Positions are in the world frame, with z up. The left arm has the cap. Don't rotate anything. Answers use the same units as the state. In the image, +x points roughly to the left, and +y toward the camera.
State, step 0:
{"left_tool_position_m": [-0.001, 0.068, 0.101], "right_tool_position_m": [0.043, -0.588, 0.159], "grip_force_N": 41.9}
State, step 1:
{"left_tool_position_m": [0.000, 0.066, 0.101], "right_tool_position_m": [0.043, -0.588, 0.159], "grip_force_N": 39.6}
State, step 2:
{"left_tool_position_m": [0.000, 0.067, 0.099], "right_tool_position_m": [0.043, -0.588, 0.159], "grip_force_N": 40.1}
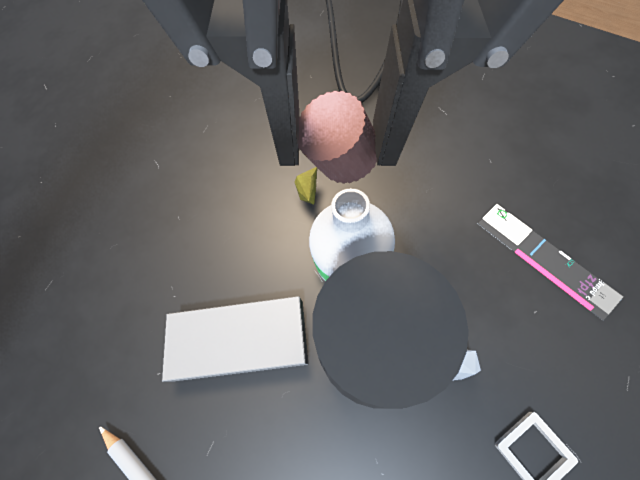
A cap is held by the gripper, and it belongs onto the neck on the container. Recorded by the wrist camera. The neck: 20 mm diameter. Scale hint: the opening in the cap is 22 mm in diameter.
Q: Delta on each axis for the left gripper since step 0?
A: [0.001, -0.001, -0.002]

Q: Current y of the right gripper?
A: -0.588 m

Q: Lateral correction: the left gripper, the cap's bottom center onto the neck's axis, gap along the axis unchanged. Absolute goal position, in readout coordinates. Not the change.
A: [0.000, 0.068, 0.099]

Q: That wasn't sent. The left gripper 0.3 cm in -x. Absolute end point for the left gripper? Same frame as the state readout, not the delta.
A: [-0.003, 0.067, 0.099]
